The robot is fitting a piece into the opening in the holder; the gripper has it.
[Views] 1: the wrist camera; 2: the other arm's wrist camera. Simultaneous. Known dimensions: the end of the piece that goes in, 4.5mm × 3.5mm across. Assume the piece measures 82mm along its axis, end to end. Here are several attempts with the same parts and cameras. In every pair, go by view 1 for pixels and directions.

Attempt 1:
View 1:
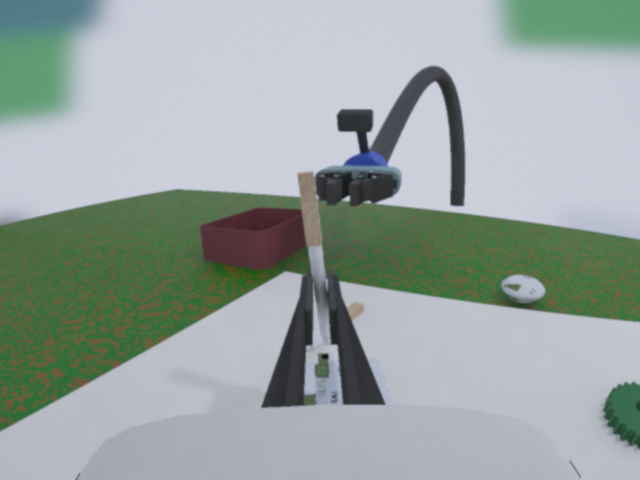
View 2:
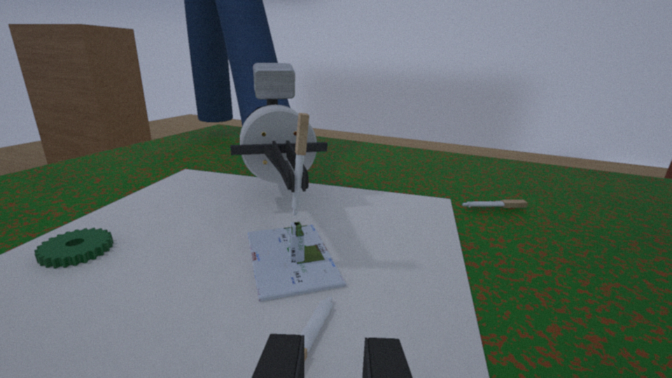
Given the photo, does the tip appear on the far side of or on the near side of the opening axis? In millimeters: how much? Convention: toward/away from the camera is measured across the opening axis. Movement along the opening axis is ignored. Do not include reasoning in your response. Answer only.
near side, 0.4 mm

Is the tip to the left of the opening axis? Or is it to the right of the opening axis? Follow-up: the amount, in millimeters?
right, 1.0 mm

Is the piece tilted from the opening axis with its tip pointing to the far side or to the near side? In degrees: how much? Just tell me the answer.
0°

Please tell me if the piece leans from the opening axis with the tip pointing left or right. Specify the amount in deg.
right, 5°
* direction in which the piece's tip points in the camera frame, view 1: [0.12, 0.96, 0.27]

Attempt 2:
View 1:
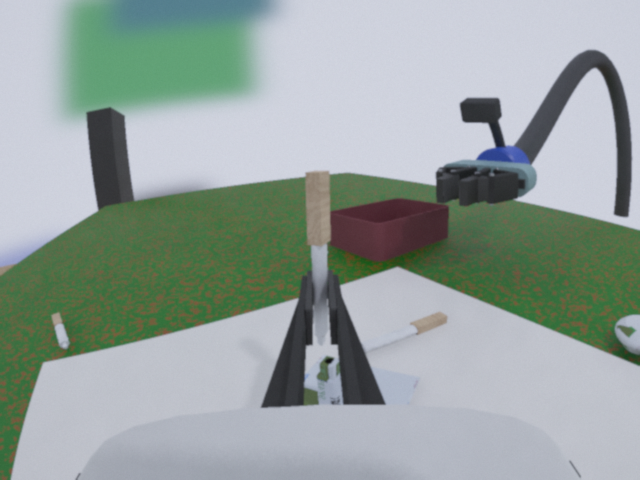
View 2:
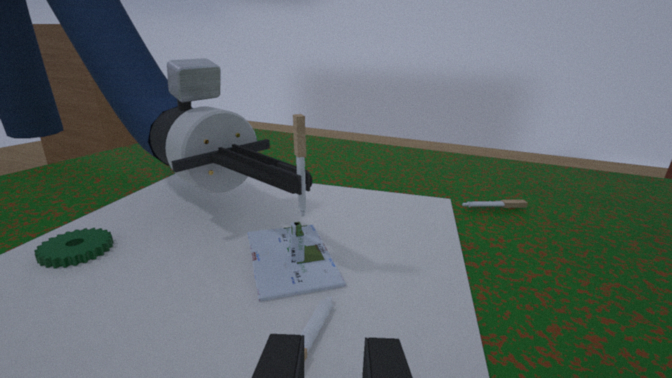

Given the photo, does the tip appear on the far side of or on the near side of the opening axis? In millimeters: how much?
far side, 4.3 mm

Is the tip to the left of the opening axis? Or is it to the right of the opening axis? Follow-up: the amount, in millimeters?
left, 3.3 mm

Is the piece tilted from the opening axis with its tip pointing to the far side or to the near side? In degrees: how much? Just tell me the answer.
0°

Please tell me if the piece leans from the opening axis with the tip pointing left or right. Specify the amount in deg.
left, 3°
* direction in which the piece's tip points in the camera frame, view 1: [0.02, 0.96, 0.28]

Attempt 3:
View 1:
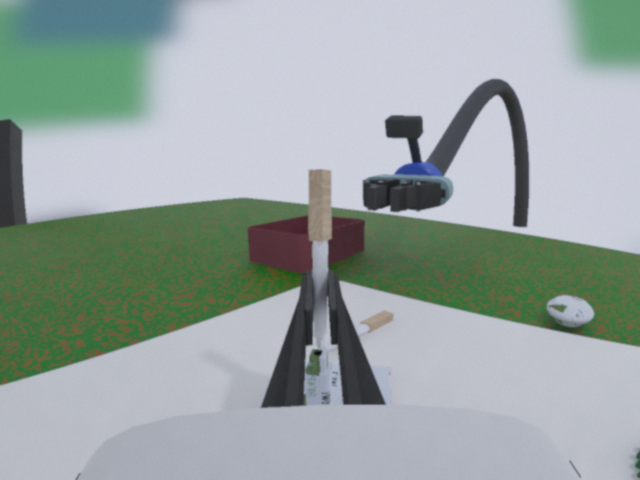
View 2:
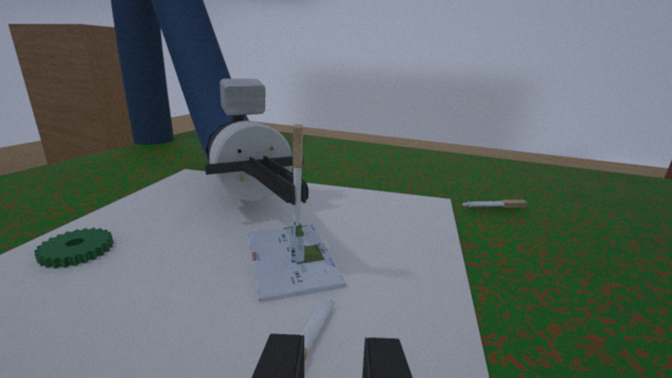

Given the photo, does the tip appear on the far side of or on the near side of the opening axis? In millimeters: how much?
far side, 3.8 mm

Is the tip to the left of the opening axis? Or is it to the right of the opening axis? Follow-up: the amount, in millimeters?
right, 0.8 mm

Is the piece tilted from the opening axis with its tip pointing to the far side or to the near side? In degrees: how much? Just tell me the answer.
near side, 4°

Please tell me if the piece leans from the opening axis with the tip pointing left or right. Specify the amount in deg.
left, 1°
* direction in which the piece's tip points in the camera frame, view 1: [0.00, 0.99, 0.14]

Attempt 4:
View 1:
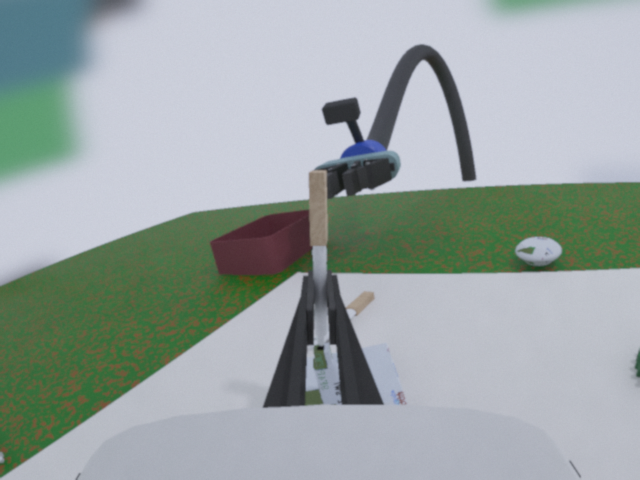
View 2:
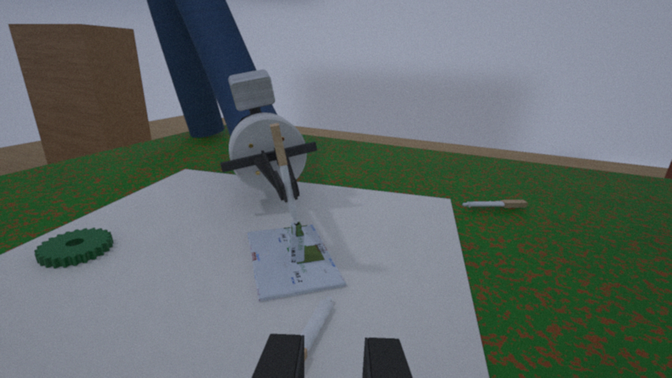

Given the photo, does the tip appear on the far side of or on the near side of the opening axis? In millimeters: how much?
far side, 1.0 mm

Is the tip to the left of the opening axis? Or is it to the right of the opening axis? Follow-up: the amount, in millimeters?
right, 0.6 mm

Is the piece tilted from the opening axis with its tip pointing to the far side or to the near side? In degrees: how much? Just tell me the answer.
far side, 3°

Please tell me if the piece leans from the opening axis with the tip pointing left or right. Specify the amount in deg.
left, 10°
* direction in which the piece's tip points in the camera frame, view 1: [0.02, 0.96, 0.28]

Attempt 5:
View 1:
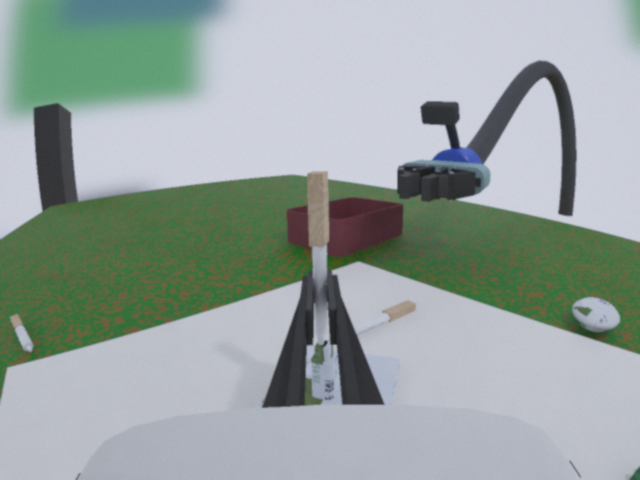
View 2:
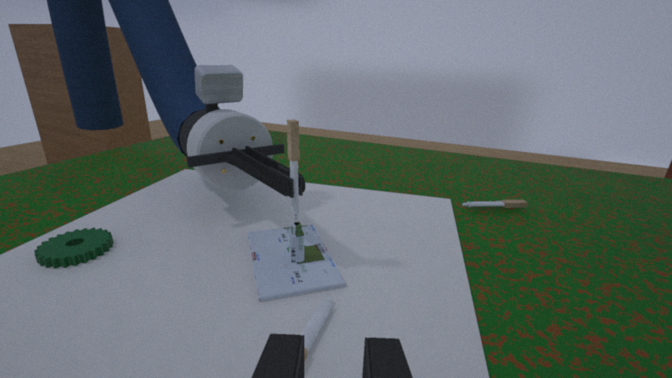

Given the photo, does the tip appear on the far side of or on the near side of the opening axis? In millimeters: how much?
near side, 3.1 mm

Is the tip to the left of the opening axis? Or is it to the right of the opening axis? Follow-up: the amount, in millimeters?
left, 1.1 mm

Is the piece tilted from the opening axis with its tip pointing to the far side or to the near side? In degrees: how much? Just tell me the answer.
far side, 2°

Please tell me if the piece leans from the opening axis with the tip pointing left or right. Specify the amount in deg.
0°
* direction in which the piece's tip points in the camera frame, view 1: [0.02, 0.95, 0.30]

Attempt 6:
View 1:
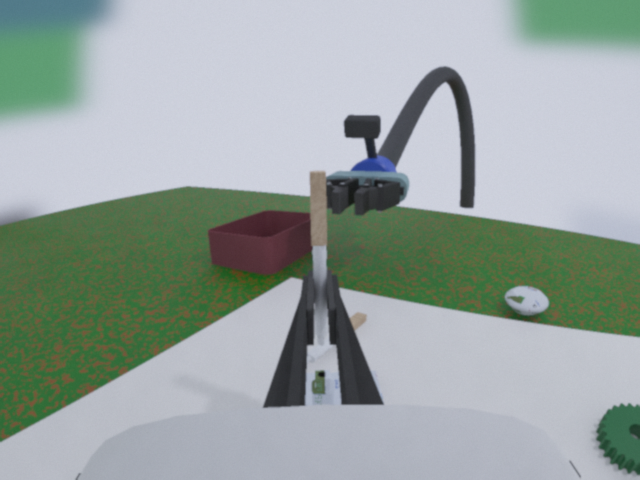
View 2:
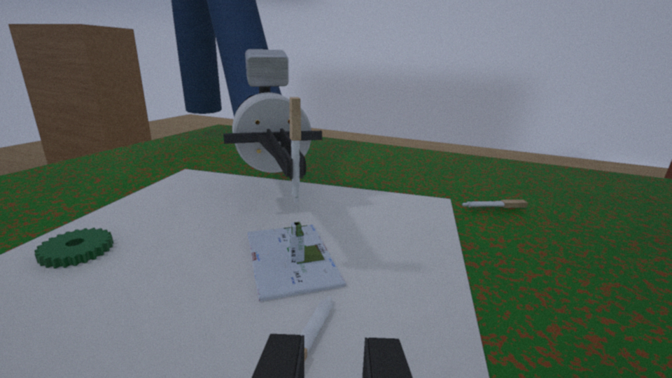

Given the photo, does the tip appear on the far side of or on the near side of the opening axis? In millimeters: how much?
0.0 mm

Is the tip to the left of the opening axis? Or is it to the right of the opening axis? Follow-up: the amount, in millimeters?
0.0 mm

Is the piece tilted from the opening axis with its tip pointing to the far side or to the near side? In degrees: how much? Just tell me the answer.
0°

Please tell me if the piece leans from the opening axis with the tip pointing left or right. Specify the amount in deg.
0°
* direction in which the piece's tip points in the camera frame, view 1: [0.02, 0.96, 0.28]
